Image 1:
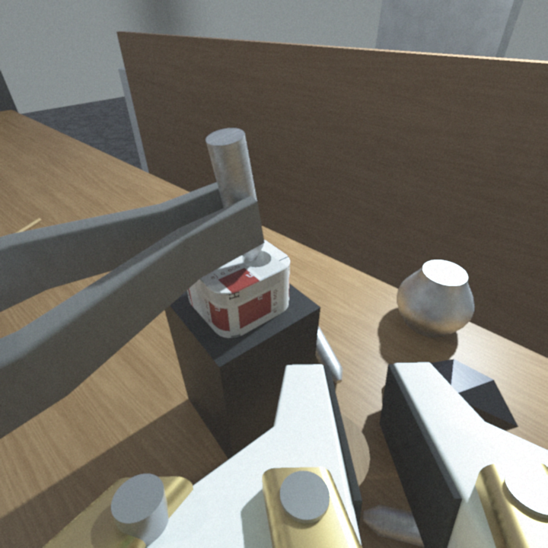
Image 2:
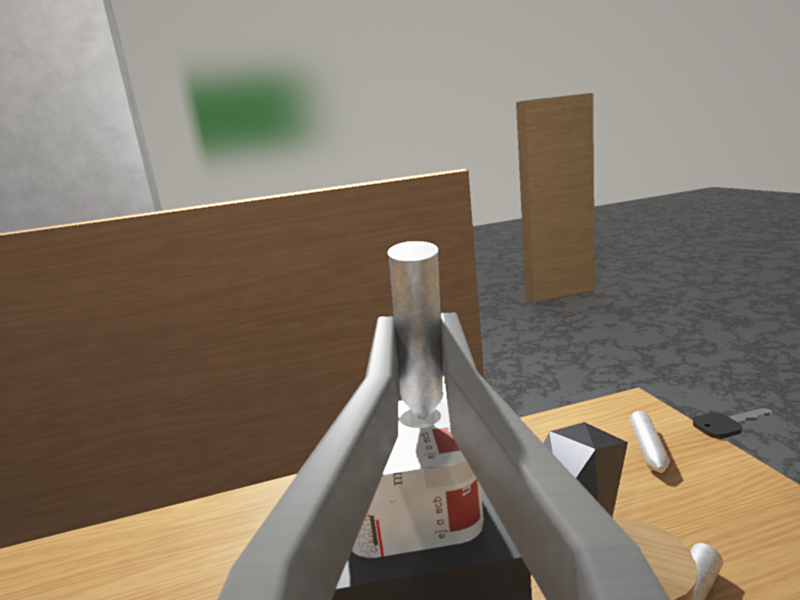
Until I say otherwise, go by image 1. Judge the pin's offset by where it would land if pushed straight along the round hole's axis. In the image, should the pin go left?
No
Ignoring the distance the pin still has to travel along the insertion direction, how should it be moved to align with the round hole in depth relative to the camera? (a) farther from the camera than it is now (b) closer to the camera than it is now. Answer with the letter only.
a
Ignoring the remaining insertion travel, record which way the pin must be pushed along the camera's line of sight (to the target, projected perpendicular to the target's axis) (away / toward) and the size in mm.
Away, 2.3 mm
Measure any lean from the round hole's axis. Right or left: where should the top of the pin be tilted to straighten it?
right
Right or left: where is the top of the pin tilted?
left
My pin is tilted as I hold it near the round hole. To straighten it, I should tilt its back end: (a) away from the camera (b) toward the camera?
a
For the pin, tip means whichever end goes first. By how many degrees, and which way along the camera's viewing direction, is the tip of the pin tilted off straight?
7° away from the camera
